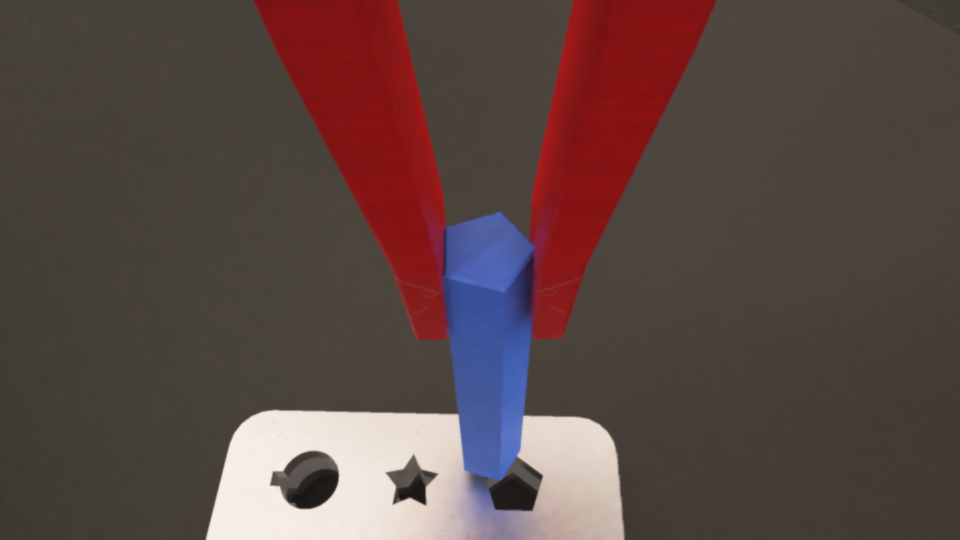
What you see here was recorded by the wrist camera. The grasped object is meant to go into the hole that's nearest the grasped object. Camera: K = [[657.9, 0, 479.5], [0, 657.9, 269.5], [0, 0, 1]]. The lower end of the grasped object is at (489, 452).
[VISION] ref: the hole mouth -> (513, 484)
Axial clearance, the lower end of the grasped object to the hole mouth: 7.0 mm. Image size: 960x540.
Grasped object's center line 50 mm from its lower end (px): (488, 382)
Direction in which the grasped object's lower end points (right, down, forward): [0.02, 0.58, 0.81]
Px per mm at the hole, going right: 3.1
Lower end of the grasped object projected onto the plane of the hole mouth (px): (489, 459)
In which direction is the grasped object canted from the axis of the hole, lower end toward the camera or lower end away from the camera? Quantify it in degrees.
Toward, 1.1°
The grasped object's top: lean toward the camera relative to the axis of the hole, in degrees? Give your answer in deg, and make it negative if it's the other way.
-1.1
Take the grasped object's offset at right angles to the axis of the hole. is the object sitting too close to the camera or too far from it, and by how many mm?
too far from the camera, 8 mm
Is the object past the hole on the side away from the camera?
Yes
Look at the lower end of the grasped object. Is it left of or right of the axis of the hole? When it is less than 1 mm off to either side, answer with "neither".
Left
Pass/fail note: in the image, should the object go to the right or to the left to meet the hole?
To the right
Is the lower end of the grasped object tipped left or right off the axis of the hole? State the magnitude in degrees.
Right, 0.2°
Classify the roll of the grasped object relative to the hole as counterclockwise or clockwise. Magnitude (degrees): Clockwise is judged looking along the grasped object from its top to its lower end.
Clockwise, 15.1°
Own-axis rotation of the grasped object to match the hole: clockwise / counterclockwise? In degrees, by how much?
Counterclockwise, 15.1°
